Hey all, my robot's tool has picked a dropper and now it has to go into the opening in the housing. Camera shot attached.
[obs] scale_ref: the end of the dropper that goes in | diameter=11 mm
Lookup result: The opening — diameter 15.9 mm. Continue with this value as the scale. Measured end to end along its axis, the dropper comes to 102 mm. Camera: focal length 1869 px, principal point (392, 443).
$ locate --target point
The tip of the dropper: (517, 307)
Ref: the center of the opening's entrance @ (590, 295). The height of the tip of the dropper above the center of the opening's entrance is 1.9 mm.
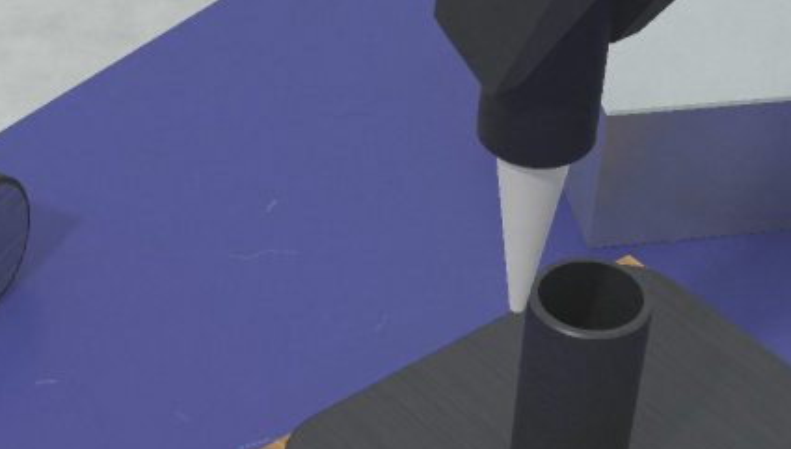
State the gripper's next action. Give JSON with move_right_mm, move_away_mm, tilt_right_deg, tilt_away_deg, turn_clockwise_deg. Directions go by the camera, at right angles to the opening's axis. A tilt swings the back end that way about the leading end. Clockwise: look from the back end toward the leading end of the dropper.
{"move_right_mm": 10.5, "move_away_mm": 6.9, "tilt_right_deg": 0, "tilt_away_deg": 0, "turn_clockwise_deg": 0}
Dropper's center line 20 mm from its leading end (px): (529, 197)
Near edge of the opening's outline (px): (587, 330)
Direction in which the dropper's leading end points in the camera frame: [-0.04, 0.71, 0.71]
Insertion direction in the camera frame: [-0.04, 0.71, 0.71]
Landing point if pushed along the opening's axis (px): (516, 317)
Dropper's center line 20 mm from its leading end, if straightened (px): (529, 197)
